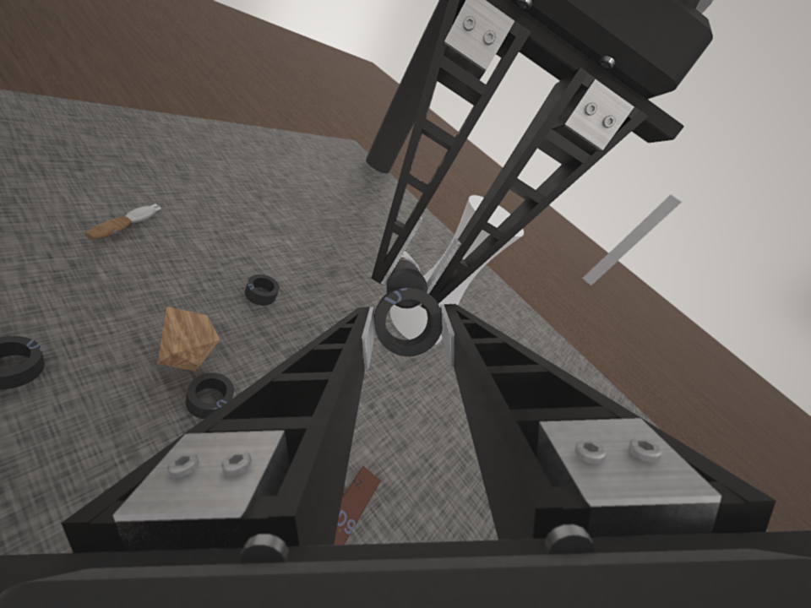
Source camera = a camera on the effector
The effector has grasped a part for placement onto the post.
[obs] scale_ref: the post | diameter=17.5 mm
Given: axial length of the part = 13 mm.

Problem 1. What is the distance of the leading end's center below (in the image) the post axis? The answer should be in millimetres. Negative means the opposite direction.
12.1
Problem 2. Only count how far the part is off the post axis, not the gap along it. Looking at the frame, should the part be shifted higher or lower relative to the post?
Higher
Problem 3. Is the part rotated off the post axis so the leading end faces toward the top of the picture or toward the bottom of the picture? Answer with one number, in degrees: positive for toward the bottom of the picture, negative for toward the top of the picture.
6.8
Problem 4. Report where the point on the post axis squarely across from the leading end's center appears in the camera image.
(407, 290)
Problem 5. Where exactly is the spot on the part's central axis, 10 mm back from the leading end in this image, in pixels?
(408, 321)
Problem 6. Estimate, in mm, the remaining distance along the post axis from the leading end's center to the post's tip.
Can't tell exactly when looking along the axis: roughly 0 to 15 mm. A look from the side would help.
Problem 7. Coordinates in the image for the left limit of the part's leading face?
(374, 319)
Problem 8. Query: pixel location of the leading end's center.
(406, 318)
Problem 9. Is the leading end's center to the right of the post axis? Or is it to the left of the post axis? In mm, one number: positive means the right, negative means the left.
-0.6
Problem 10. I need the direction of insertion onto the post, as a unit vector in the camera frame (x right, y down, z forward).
[-0.04, -0.19, 0.98]
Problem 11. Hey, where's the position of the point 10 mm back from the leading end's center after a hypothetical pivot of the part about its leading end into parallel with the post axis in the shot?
(407, 324)
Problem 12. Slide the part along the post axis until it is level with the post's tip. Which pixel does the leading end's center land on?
(405, 317)
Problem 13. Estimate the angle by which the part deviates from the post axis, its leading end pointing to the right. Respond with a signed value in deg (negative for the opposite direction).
-2.7
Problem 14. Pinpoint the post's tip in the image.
(407, 289)
